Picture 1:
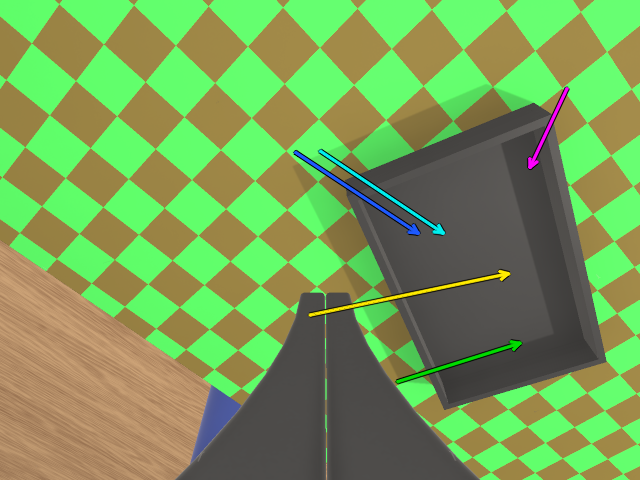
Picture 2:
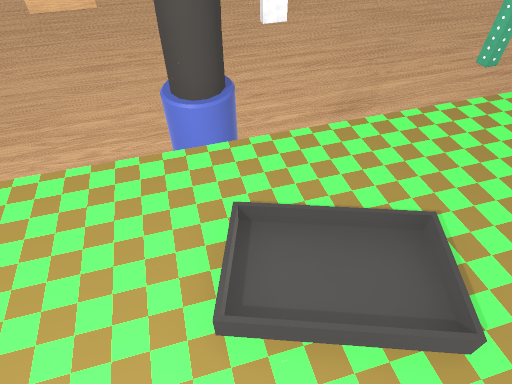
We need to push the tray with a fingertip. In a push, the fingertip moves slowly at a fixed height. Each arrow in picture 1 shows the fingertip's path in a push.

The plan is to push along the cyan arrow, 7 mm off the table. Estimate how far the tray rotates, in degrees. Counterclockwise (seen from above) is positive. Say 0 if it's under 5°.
0
